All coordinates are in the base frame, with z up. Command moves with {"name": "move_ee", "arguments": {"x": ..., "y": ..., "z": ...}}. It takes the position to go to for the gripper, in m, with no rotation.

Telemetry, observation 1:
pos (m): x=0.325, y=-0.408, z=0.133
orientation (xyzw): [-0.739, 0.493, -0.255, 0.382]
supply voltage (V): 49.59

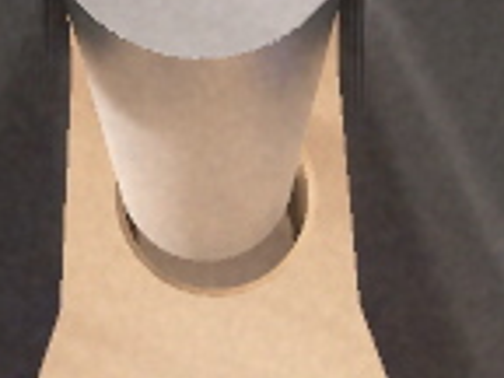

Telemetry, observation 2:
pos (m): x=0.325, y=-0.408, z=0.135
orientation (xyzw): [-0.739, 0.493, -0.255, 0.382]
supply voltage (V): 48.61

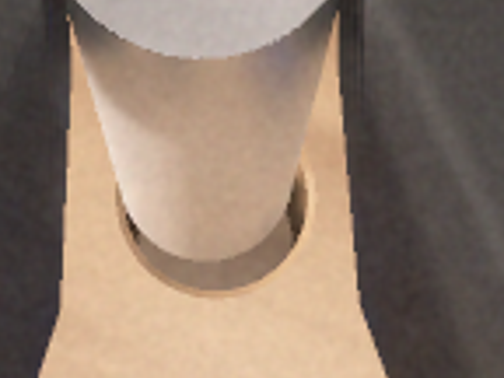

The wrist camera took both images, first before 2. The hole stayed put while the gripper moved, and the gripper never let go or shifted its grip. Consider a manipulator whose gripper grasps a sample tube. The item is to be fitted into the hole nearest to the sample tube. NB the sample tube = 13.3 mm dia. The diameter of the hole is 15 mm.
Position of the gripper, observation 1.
x=0.325, y=-0.408, z=0.133

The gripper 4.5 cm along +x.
{"name": "move_ee", "arguments": {"x": 0.370, "y": -0.408, "z": 0.135}}

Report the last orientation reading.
[-0.739, 0.493, -0.255, 0.382]
